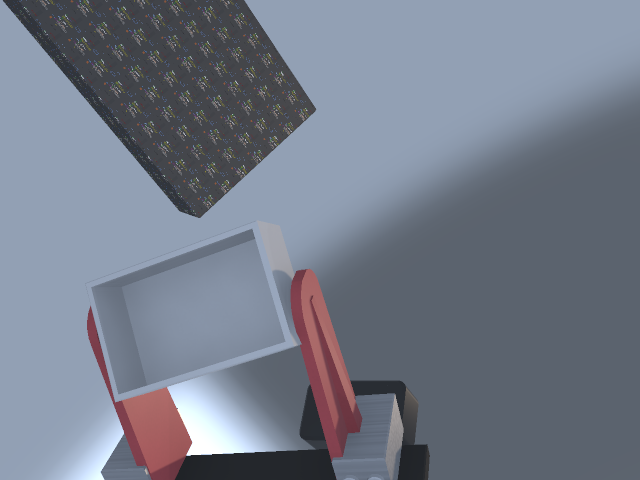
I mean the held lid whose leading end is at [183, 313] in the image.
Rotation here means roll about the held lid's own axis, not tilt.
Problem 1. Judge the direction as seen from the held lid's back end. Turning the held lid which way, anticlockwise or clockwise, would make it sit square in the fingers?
Anticlockwise
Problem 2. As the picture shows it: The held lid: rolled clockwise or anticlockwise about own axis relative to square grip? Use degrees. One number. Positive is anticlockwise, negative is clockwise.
+11.5
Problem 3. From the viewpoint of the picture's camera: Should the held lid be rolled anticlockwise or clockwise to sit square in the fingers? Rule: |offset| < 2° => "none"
Clockwise
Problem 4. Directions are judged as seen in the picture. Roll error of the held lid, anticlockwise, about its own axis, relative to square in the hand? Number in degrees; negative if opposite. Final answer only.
+11.5
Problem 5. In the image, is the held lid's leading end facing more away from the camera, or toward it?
Toward
